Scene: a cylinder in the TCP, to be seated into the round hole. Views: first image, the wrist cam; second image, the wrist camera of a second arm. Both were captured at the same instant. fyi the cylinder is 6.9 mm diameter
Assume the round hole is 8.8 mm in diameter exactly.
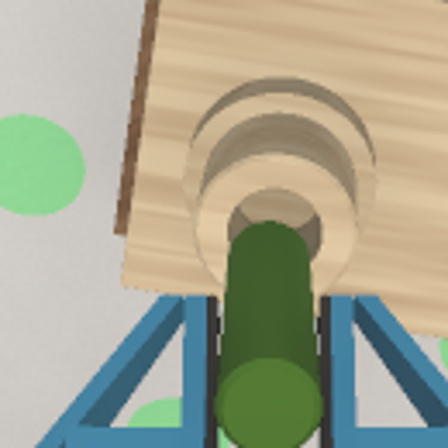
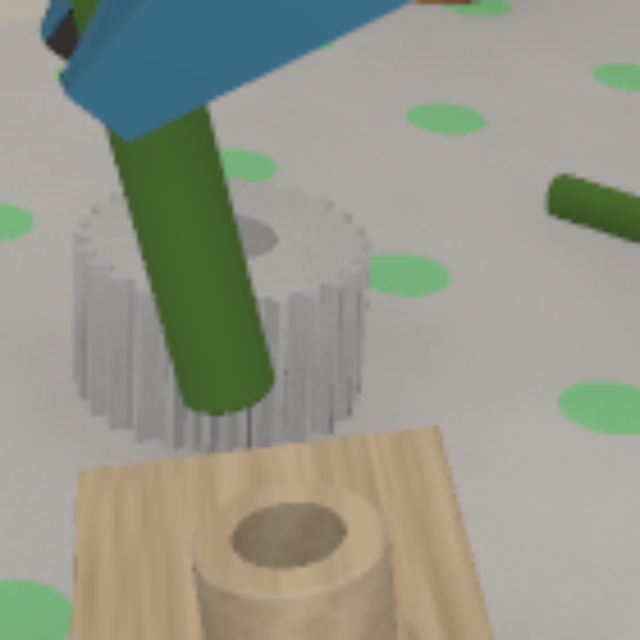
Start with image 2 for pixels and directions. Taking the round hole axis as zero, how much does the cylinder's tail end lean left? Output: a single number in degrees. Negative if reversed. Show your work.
Tip at (230, 393)
10 mm back along its center line: (197, 269)
If it were straight, that would be at (212, 268)
The difference has a component of 15.8 px left
At about 14.55 px/mm, that's 15.8 / 14.55 = 1.1 mm
Its tail end leans asin(1.1 / 10) = 6° that way, so its tip points right
Answer: 6
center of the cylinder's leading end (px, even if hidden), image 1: (268, 258)
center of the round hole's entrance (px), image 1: (275, 232)
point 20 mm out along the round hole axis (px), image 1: (265, 325)
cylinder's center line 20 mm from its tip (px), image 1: (268, 339)
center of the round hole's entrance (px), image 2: (288, 534)
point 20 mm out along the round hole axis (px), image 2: (259, 301)
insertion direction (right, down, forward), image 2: [0.09, 0.83, 0.56]
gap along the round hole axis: 13.2 mm
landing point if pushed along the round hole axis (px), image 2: (250, 543)
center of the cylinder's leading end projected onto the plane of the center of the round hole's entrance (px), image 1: (274, 202)
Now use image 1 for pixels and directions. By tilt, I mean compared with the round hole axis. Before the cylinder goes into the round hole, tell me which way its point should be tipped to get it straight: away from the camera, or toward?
Toward
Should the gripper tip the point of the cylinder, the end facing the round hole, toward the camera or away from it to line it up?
Toward the camera
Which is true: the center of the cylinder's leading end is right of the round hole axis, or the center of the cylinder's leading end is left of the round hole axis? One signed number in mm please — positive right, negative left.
-0.3
